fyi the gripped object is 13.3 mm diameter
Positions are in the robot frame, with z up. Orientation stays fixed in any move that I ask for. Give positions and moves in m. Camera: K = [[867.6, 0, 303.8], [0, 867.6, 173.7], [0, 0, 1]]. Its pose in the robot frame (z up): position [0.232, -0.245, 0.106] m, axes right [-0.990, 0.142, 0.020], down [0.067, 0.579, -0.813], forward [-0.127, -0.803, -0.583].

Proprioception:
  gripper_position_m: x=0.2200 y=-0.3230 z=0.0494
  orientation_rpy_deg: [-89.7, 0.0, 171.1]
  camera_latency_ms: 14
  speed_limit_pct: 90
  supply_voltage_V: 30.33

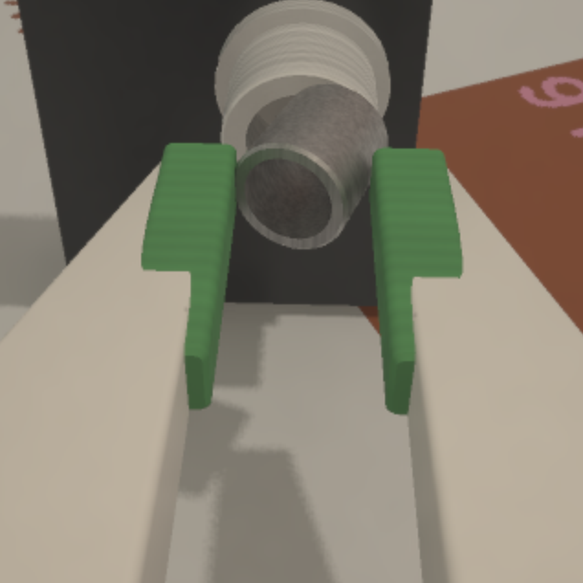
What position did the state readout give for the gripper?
x=0.2200 y=-0.3230 z=0.0494
